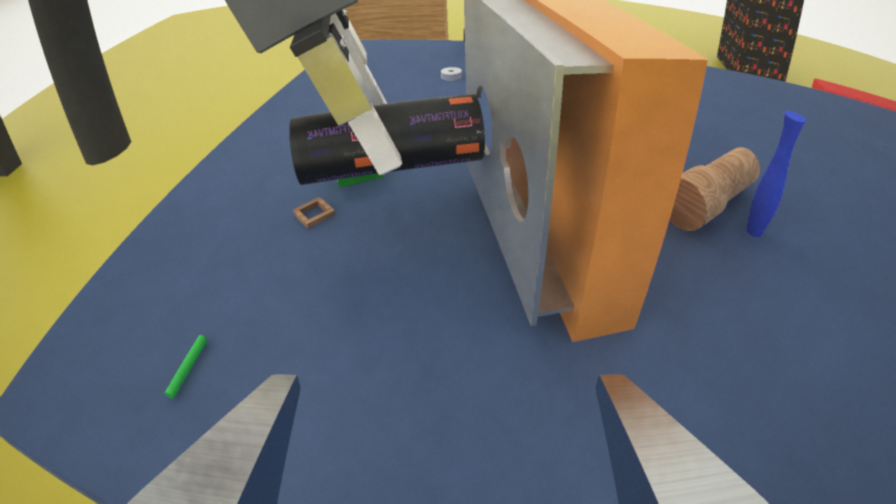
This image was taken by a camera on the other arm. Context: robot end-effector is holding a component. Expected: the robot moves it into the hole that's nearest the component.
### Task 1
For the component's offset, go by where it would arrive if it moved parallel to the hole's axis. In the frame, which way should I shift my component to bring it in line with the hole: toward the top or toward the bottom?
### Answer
top
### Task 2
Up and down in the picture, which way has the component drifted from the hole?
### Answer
Down
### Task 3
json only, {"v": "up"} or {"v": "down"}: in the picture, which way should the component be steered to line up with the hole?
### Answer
{"v": "up"}
